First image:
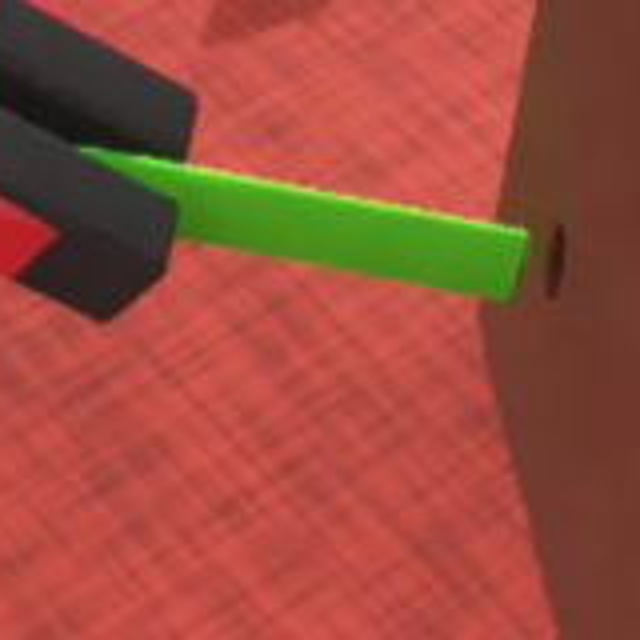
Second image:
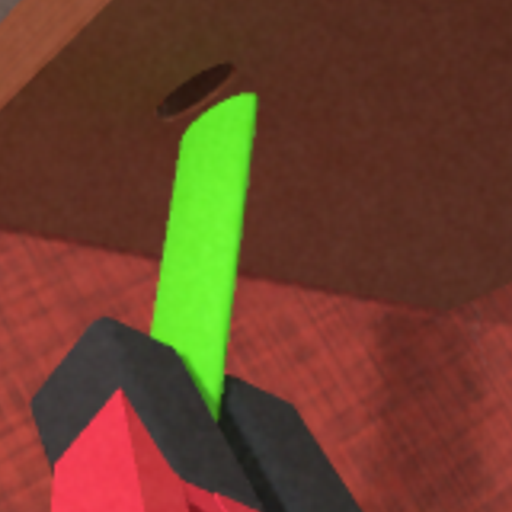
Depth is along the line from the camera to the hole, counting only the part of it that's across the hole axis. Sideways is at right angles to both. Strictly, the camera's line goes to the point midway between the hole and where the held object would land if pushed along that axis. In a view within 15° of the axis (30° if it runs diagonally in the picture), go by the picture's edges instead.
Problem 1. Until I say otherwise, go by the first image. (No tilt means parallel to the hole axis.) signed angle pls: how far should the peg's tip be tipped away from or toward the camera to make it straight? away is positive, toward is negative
+10°

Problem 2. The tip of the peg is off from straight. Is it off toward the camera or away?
toward

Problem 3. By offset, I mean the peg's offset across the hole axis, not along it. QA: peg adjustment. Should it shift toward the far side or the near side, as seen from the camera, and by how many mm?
Far side, 1 mm

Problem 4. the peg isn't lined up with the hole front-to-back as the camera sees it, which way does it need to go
back, away from the camera

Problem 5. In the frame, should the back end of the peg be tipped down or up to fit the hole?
down

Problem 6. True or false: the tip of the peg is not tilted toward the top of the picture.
True
